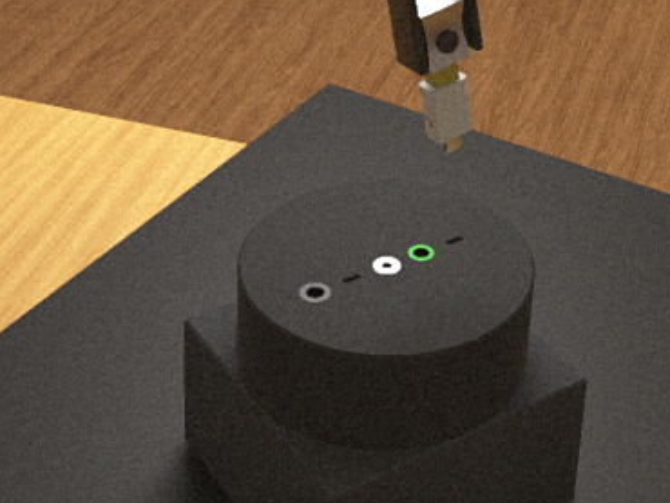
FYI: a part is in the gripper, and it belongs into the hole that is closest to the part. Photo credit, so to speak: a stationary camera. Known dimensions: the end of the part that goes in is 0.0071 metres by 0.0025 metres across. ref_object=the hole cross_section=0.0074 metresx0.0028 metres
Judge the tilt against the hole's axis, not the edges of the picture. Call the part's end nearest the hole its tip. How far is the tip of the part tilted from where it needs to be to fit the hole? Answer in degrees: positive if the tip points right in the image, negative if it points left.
+11°
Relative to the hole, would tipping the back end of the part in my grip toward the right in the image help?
Yes
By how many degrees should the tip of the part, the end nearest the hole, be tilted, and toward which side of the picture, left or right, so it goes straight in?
11° to the left
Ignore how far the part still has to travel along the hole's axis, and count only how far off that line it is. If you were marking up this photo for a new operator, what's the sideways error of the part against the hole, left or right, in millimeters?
Left, 3 mm
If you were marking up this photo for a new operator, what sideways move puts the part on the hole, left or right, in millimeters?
Right, 3 mm
